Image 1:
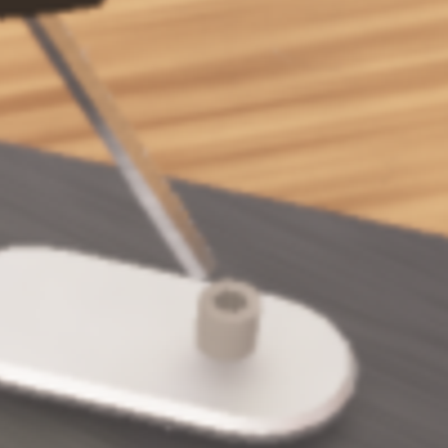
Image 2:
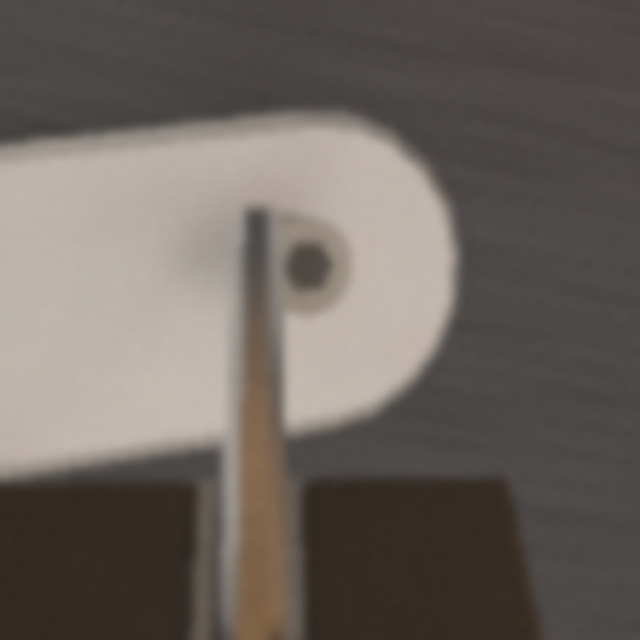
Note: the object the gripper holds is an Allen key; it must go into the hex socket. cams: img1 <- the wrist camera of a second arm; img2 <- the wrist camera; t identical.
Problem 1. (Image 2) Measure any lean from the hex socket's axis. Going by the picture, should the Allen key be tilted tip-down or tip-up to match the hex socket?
tip-down
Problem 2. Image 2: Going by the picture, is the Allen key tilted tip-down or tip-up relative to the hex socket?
tip-up
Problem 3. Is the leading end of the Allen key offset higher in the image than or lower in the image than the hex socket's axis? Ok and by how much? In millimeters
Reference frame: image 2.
Higher, 2 mm
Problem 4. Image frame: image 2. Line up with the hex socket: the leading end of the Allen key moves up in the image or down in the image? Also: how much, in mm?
Down, 2 mm
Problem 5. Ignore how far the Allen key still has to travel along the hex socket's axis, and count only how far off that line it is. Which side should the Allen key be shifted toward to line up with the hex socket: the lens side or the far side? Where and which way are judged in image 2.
the far side
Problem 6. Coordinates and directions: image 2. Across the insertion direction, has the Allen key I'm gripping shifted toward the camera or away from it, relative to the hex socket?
It has shifted toward the camera.
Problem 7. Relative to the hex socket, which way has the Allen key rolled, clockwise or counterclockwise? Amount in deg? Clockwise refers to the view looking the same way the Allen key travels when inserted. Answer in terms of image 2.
Can't tell exactly from this view: probably between 9 deg clockwise and 20 deg counterclockwise. A closer look or another angle would help.
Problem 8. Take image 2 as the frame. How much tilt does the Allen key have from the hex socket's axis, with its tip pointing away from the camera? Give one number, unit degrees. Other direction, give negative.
17
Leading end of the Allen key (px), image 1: [203, 267]
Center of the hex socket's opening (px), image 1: [230, 301]
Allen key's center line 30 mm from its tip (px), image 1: [70, 63]
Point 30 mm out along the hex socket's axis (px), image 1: [264, 23]
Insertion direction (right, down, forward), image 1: [-0.04, 0.68, 0.73]
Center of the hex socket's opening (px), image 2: [308, 266]
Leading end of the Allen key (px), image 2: [257, 224]
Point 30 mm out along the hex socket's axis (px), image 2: [535, 318]
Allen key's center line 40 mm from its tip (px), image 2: [253, 577]
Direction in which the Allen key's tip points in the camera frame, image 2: [0.00, -0.53, 0.85]
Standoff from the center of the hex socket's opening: 1 mm
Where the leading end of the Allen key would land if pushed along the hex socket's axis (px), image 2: [252, 223]
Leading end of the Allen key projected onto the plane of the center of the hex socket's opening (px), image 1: [202, 274]
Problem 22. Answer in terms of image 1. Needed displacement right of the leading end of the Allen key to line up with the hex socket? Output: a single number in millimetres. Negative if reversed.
3
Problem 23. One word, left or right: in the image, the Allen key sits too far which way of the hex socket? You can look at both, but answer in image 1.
left
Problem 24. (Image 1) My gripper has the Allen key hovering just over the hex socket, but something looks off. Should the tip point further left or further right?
Further left.
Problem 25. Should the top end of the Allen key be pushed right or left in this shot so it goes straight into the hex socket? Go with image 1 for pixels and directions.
Right.
